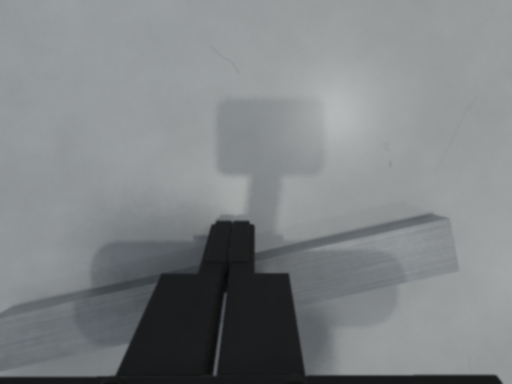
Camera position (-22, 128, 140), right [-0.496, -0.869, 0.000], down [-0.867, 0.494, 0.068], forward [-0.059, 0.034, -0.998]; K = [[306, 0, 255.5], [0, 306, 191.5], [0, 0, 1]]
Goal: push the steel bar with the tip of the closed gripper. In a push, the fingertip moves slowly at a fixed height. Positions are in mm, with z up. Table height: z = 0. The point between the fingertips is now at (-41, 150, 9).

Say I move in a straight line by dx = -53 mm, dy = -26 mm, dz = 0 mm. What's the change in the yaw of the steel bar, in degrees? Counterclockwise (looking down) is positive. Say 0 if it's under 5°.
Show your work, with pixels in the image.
The push goes from (233, 234) to (344, 309).
In the image, it goes mostly right.
The center of mass is at (222, 289).
The push's line passes above the center of mass.
Pushing right, above the center of mass, turns it clockwise.
Answer: -20
